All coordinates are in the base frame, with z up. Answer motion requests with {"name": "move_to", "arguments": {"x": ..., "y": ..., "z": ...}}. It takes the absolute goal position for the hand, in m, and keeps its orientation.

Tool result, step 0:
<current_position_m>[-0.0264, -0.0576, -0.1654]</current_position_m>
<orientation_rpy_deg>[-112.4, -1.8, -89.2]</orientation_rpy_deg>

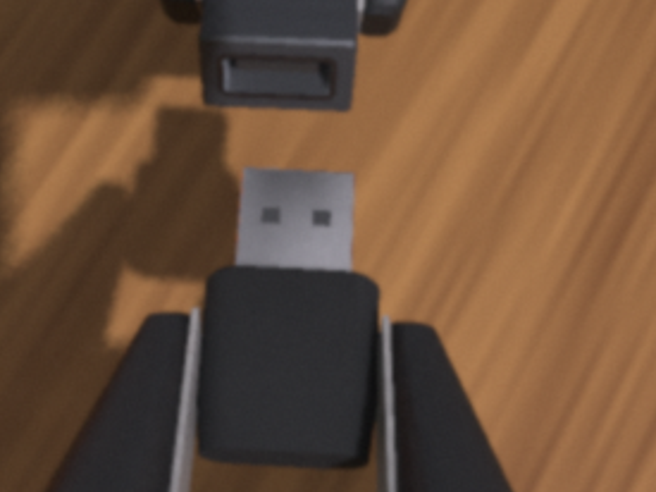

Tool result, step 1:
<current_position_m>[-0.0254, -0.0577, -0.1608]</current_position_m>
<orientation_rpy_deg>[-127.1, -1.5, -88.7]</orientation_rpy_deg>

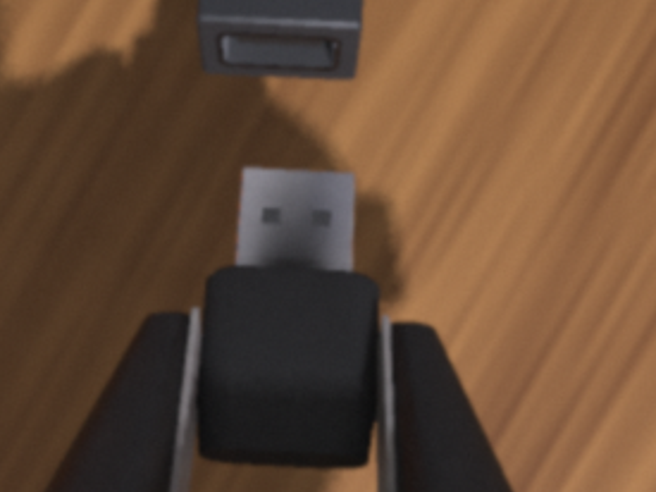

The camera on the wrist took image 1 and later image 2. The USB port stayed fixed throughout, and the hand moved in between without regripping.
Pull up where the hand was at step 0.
[-0.0264, -0.0576, -0.1654]
